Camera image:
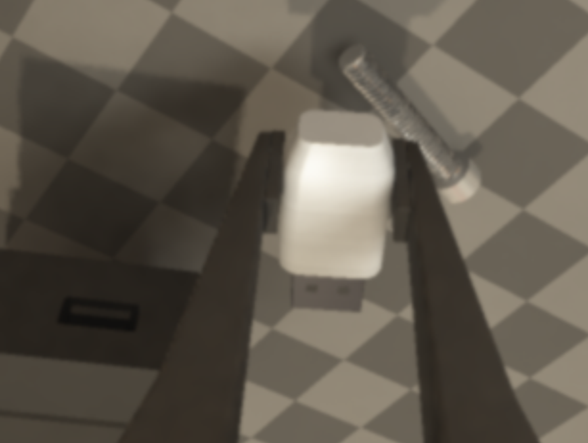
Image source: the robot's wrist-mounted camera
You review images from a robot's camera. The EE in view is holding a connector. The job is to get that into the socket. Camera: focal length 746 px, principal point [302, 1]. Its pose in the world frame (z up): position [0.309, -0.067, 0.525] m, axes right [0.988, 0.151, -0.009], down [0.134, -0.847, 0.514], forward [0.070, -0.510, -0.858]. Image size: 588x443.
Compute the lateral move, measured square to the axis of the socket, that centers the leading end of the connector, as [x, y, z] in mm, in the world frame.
[-37.3, 0.5, 6.2]
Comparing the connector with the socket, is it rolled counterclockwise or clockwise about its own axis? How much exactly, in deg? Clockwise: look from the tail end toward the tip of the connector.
clockwise, 2°
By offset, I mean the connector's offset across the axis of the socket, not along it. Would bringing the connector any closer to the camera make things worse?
No
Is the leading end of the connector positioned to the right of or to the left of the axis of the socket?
right
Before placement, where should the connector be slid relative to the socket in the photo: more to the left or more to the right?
It should be slid more to the left.
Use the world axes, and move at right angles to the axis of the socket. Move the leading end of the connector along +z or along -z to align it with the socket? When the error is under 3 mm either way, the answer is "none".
+z
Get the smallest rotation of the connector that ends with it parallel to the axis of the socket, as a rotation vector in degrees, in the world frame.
[0, 0, -7]
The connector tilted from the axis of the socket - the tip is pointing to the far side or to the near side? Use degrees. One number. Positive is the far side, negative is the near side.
1
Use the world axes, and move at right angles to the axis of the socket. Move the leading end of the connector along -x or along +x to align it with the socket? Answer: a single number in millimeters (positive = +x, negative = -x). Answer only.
-37
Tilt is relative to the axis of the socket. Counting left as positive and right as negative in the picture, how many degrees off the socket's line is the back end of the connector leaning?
7°
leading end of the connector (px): [326, 299]
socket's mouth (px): [99, 314]
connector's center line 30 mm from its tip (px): [337, 172]
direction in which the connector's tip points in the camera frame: [-0.04, 0.85, 0.52]
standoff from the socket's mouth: 2 mm
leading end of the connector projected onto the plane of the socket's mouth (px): [323, 307]
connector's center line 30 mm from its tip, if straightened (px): [361, 173]
